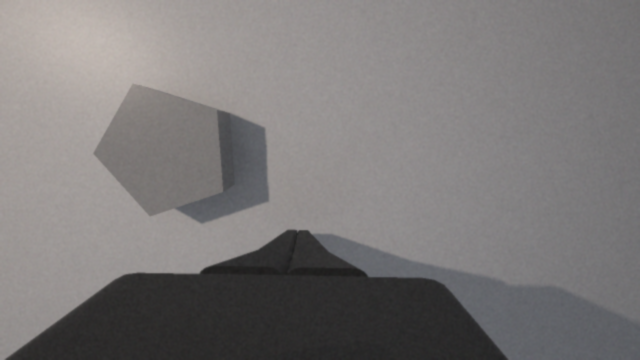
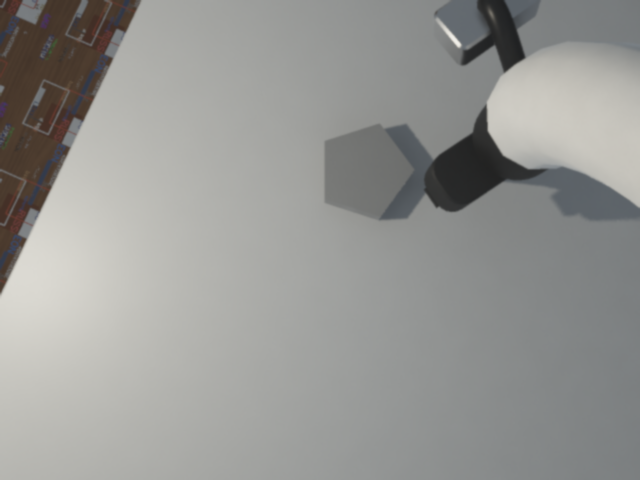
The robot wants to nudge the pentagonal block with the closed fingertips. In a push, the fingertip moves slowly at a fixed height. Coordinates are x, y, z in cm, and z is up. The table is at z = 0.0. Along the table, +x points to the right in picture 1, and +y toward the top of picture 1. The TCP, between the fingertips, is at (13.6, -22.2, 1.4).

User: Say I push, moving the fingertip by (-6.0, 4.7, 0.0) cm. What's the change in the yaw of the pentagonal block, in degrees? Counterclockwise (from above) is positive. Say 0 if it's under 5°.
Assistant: 0

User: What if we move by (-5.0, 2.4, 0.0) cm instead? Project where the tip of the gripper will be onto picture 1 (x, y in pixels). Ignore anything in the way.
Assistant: (215, 198)

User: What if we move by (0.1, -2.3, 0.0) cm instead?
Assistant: (299, 268)
